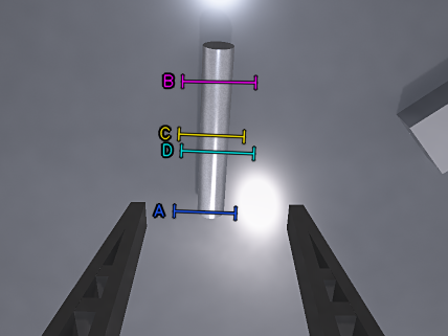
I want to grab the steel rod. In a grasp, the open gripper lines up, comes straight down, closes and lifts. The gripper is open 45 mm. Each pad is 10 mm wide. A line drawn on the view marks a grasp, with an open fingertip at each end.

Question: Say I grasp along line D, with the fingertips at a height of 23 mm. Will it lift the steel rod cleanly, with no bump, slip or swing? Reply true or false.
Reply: false
